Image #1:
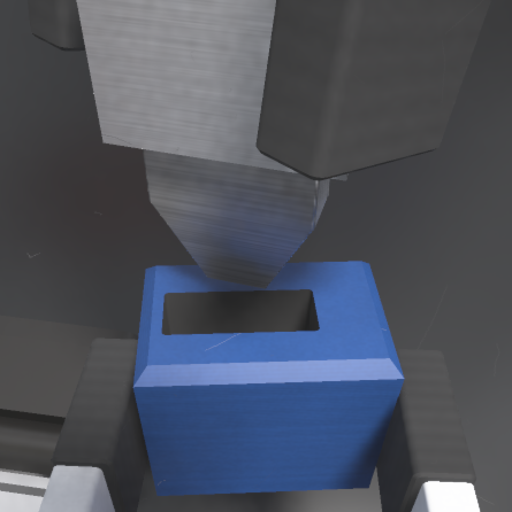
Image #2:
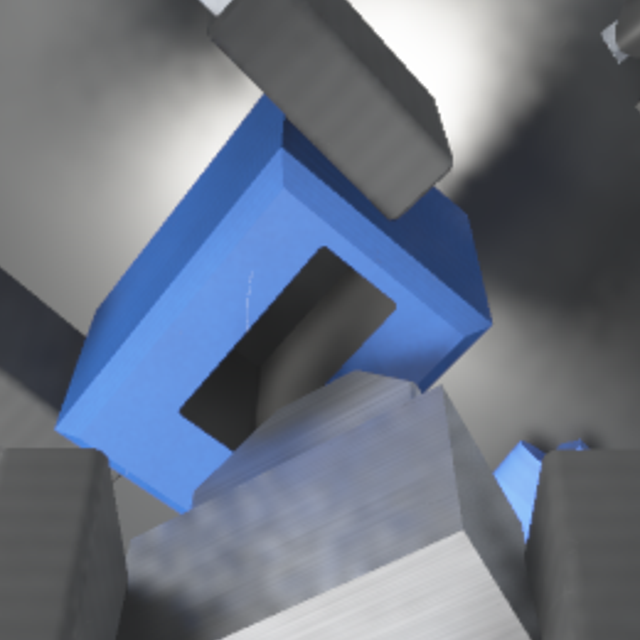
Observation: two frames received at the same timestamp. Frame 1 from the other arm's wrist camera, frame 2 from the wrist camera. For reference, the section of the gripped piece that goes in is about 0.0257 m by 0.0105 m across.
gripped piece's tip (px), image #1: [239, 275]
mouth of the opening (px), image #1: [239, 311]
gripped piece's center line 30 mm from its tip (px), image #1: [239, 89]
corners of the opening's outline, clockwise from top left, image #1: [164, 292], [312, 289], [320, 330], [161, 335]
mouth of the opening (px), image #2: [284, 360]
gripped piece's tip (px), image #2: [324, 405]
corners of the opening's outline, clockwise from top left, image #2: [323, 243], [399, 305], [249, 464], [176, 412]
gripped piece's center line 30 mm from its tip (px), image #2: [323, 566]
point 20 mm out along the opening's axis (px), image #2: [278, 455]
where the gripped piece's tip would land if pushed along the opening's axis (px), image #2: [324, 393]
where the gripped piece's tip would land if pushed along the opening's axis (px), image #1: [239, 288]
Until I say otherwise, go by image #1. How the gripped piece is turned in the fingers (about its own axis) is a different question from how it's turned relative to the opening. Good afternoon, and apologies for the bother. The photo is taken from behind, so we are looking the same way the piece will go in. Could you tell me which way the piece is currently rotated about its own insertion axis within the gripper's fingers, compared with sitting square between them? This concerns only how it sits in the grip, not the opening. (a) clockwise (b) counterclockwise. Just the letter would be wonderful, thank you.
b
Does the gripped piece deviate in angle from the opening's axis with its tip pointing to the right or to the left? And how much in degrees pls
0°
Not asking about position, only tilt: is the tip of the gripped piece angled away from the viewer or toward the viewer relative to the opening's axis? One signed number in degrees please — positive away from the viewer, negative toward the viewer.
0
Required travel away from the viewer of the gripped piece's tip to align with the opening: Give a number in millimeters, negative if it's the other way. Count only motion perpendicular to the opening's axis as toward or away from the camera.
-6.1
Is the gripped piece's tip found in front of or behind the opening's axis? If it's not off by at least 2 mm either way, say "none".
behind
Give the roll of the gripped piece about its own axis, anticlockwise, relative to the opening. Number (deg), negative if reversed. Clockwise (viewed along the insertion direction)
-20
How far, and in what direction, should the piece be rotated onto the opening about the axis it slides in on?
20 degrees counterclockwise
